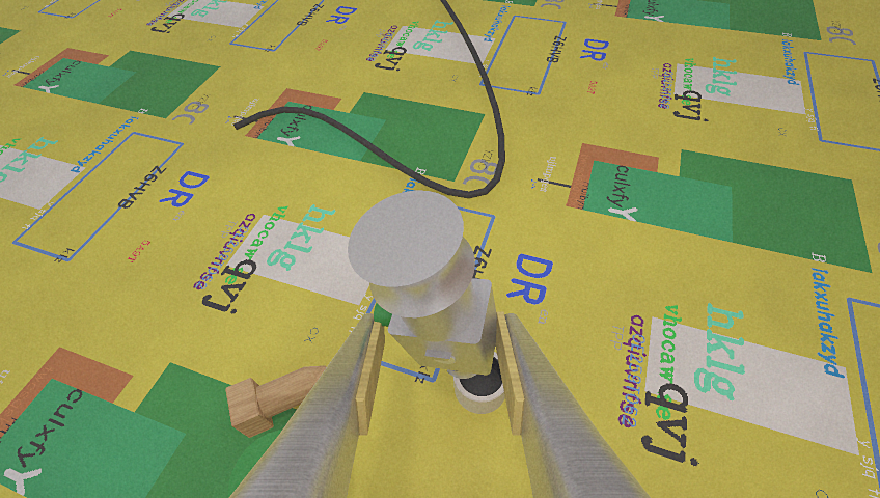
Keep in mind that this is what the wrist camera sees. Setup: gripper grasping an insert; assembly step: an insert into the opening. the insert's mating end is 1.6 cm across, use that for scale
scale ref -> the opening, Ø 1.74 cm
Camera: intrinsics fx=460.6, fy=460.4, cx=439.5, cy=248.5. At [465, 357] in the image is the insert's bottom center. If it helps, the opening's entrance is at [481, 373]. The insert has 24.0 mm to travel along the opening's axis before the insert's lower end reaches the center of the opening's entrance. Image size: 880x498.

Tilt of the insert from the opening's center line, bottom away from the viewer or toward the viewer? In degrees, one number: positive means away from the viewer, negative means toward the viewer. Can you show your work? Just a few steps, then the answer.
Bottom at [465, 357]
50 mm back along its center line: [428, 283]
If it were straight, that would be at [463, 283]
The difference has a component of 0.8 px away from the viewer
At about 3.18 px/mm, that's 0.8 / 3.18 = 0.3 mm
Its back end leans asin(0.3 / 50) = 0° that way
So: 0
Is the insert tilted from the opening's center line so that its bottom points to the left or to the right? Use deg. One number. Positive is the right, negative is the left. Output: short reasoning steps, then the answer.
Bottom at [465, 357]
50 mm back along its center line: [428, 283]
If it were straight, that would be at [463, 283]
The difference has a component of 35.9 px to the left
At about 3.72 px/mm, that's 35.9 / 3.72 = 9.7 mm
Its back end leans asin(9.7 / 50) = 11° that way, so its bottom points to the right
So: 11
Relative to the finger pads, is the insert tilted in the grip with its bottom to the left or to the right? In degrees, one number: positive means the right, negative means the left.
14
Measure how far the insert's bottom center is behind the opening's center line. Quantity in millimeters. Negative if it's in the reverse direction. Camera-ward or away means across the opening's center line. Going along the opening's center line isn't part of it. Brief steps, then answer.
Bottom at [465, 357], opening at [481, 373]
Gap along the axis ≈ 24.0 mm
Pushed straight in, it lands at [465, 381]
Its miss has a component of 8.6 px toward the viewer
Scale that way ≈ 2.44 px/mm
Offset = 8.6 / 2.44 = 3.5 mm
So: -3.5
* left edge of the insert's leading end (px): [444, 358]
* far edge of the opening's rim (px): [481, 353]
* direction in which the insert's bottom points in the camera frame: [0.24, 0.58, 0.77]
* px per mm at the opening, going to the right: 2.5
